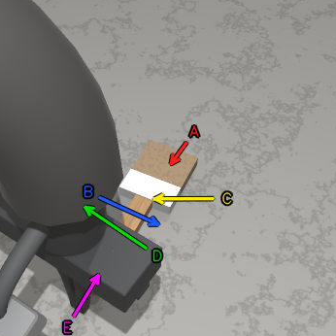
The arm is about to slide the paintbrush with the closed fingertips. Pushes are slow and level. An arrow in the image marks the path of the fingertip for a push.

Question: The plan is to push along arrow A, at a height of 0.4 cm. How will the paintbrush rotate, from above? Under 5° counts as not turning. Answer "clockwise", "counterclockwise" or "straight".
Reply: straight
